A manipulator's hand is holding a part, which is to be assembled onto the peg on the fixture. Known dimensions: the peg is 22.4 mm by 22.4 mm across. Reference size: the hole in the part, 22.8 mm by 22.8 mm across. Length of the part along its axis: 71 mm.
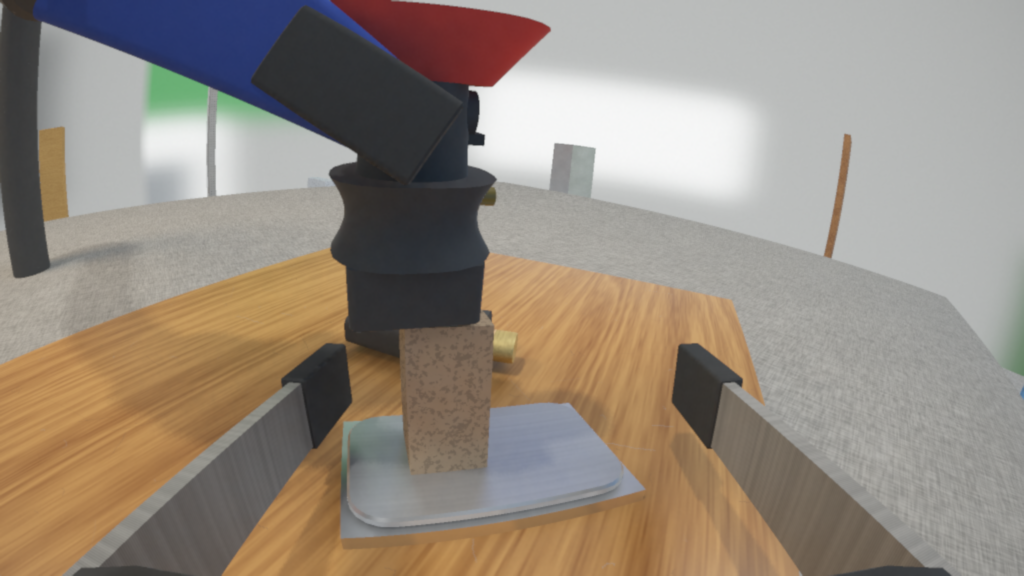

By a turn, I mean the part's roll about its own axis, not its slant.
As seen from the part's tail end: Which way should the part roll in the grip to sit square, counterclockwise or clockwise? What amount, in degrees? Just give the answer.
11 degrees clockwise
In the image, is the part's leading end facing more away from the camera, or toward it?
Away
